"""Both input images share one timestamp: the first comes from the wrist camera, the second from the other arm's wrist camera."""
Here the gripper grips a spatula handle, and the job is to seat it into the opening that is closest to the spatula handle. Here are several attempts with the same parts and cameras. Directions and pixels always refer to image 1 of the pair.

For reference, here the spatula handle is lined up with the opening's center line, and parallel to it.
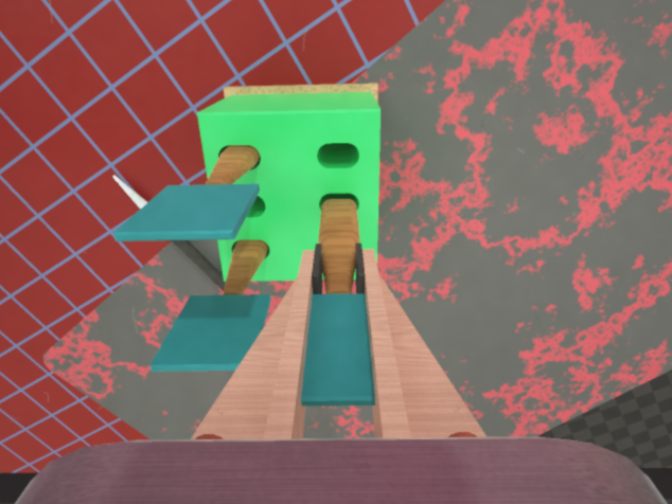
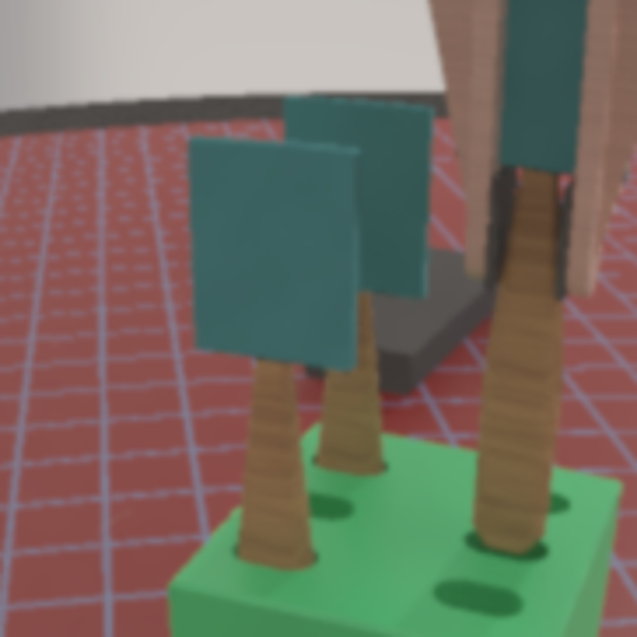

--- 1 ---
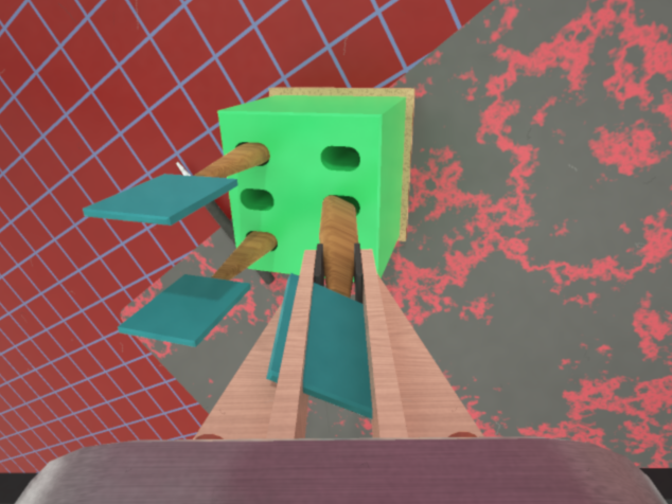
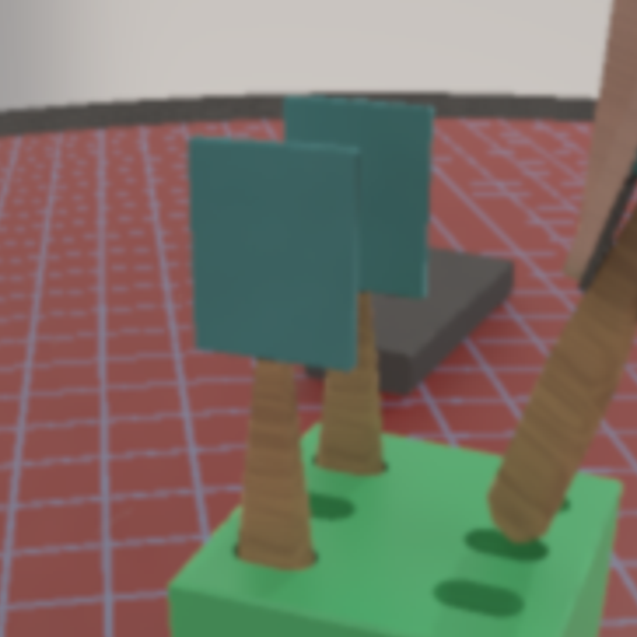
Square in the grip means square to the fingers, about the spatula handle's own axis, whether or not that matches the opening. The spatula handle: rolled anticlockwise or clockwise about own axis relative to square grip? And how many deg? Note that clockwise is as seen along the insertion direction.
Clockwise, 28.1°
